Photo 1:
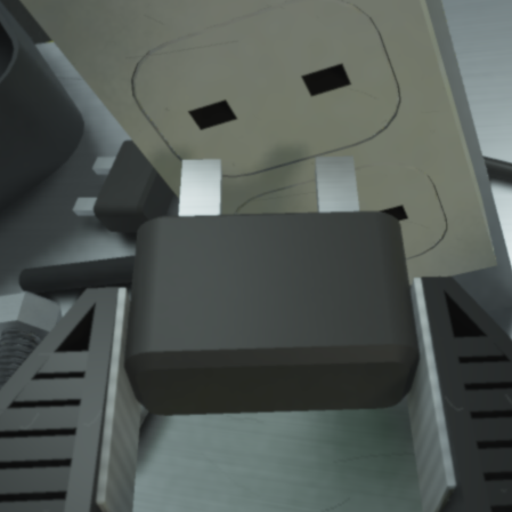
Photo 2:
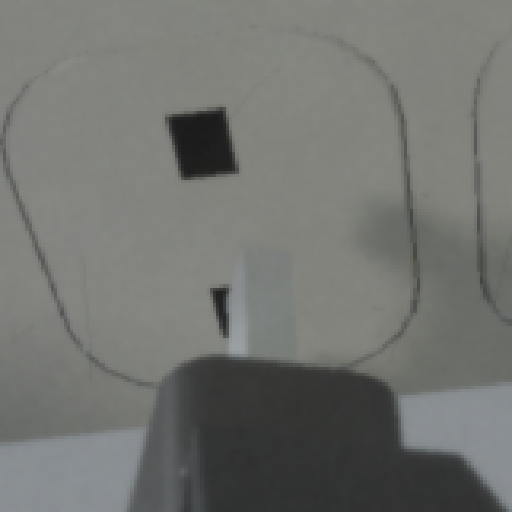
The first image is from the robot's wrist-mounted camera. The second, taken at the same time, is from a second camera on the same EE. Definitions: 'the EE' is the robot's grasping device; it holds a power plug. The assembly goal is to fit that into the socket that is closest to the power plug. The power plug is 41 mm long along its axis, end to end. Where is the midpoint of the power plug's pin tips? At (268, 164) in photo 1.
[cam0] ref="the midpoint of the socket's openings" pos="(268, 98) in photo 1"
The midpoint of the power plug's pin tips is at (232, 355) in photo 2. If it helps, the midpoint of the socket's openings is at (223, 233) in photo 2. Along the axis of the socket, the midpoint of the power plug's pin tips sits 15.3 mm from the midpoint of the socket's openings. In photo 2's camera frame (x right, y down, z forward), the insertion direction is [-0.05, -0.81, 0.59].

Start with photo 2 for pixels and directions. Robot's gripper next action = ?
Turn the power plug 21° counterclockwise, as seen from its tail end. Then push it straight in.
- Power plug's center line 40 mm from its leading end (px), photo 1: (273, 382)
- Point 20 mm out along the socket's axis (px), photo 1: (270, 183)
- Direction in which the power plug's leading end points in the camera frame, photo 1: [-0.04, -0.81, 0.59]
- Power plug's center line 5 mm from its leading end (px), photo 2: (233, 398)
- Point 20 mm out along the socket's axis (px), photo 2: (228, 393)
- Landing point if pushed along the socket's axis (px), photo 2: (228, 236)
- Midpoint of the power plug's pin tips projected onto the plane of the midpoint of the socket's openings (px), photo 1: (266, 100)
